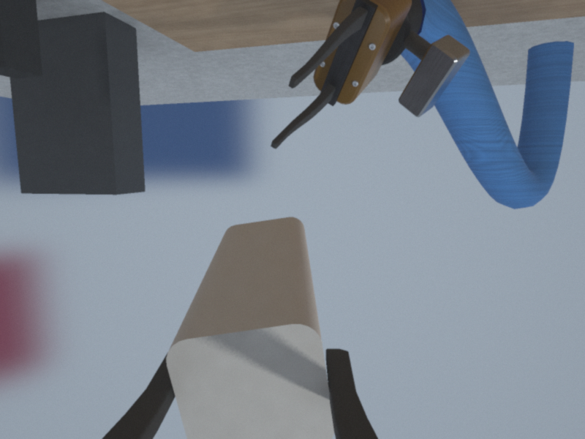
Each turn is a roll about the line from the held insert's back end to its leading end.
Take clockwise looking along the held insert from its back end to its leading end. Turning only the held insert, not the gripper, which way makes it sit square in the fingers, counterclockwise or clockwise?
Clockwise
